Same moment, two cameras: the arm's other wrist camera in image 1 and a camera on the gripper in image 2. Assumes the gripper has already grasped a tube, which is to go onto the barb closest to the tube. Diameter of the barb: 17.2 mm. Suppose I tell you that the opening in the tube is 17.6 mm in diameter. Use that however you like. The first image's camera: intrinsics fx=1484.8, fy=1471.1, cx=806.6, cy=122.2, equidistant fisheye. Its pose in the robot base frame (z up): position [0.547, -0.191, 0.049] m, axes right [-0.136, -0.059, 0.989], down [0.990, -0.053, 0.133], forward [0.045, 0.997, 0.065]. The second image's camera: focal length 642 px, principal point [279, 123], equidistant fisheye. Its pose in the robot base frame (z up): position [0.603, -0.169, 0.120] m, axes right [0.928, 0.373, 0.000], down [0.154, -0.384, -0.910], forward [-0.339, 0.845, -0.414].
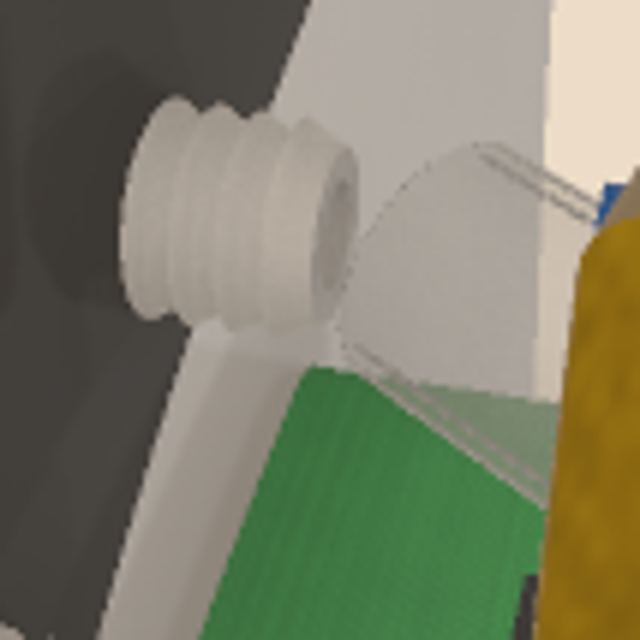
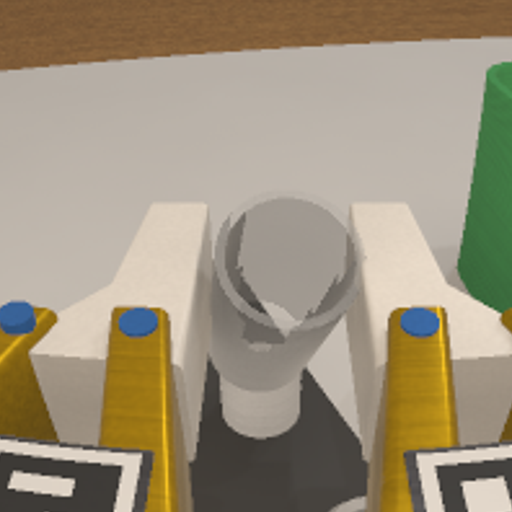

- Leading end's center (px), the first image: [436, 262]
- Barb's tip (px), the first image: [336, 235]
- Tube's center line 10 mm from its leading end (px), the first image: [537, 329]
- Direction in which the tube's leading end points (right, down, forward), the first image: [-0.82, -0.44, 0.37]
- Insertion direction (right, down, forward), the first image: [-0.99, -0.13, -0.07]
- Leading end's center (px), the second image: [258, 342]
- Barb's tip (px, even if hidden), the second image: [259, 364]
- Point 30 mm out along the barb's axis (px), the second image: [256, 249]
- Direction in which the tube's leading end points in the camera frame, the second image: [-0.12, 0.55, 0.82]
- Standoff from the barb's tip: 8 mm
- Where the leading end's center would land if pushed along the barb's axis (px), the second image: [259, 370]
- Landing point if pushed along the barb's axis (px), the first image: [330, 246]
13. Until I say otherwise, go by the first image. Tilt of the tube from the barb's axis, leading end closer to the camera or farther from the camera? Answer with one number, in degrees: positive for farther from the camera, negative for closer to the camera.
24
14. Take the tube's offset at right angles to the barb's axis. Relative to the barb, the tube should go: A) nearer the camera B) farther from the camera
B
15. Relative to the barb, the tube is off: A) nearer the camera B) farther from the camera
A
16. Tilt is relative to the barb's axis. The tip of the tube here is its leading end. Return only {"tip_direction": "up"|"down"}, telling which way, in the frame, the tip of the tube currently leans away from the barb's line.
{"tip_direction": "up"}
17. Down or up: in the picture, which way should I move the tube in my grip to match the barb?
up
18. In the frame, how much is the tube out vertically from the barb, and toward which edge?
1 mm, toward the bottom edge
